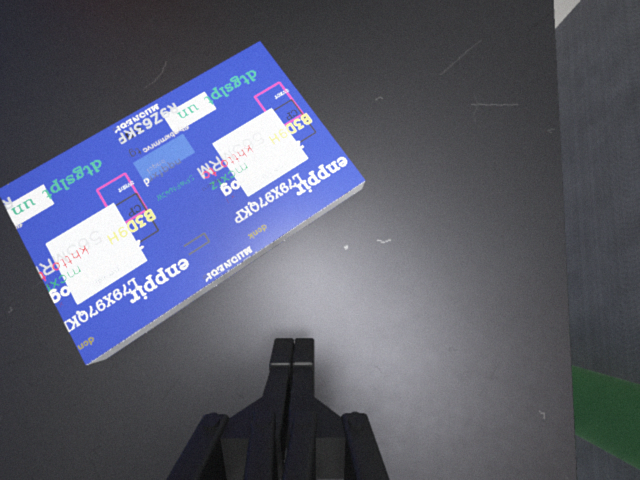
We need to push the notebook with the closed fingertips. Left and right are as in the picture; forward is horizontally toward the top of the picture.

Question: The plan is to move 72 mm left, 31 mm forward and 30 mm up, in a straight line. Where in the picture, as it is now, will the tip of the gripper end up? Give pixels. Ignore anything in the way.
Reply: (81, 280)

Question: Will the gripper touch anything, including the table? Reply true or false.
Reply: false

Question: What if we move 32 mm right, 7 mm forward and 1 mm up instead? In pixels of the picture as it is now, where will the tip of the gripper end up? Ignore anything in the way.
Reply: (368, 340)
